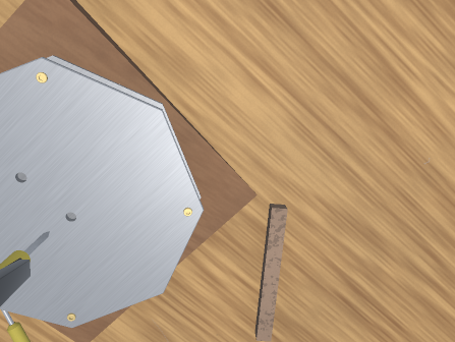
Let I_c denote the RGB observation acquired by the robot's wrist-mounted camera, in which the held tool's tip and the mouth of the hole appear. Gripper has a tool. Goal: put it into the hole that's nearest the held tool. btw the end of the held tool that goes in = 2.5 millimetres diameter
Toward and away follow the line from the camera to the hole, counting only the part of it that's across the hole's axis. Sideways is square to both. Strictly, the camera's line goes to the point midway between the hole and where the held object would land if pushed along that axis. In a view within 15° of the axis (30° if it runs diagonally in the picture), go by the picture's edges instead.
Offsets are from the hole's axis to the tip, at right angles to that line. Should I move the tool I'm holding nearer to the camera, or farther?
I should move it nearer.
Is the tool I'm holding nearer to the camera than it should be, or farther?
It's farther than it should be.
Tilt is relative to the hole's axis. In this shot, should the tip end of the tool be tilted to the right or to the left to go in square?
It should be tilted to the left.
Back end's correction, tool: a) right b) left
a
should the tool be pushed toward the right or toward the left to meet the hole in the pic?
toward the right
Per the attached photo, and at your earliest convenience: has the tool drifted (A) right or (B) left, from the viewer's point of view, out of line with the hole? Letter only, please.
B
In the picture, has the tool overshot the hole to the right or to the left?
It has overshot to the left.
